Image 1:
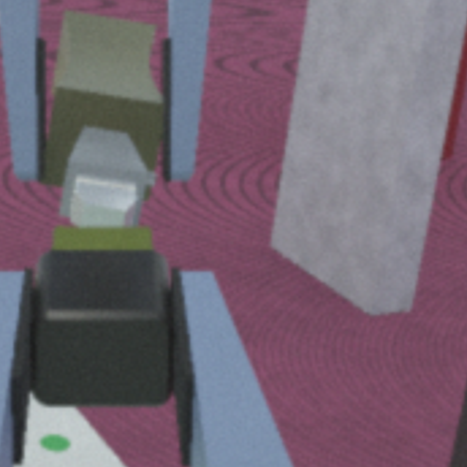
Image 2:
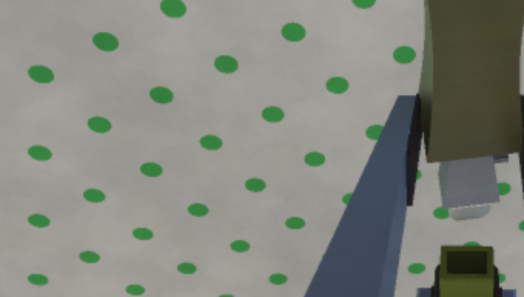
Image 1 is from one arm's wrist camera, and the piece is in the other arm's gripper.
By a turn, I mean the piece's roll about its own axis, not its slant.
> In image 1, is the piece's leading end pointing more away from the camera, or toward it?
Toward
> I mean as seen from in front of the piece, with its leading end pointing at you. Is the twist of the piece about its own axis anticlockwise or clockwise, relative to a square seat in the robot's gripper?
Clockwise
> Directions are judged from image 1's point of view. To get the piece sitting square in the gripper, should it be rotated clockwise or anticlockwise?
Anticlockwise
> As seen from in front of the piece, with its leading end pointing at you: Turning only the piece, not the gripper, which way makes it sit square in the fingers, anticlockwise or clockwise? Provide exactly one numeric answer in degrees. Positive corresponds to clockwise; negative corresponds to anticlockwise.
-10
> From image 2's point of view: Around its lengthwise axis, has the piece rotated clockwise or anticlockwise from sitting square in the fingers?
Anticlockwise
